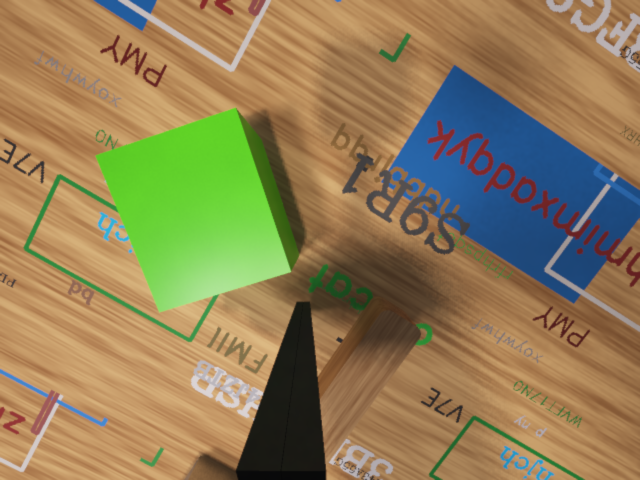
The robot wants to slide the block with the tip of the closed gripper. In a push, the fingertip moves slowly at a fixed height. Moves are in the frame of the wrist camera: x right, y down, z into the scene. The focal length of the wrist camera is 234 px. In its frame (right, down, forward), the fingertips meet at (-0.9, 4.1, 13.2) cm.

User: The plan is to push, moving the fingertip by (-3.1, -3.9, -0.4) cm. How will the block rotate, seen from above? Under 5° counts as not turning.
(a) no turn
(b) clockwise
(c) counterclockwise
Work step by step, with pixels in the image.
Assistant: The push goes from (303, 312) to (246, 243).
In the image, it goes mostly up.
The center of mass is at (216, 214). Projected to the push's height, it's at (223, 214).
The push's line passes through the center of mass.
Pushing up, through the center of mass, slides it with almost no turn.
Answer: a

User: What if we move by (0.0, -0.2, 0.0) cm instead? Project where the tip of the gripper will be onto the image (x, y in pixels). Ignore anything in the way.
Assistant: (304, 309)
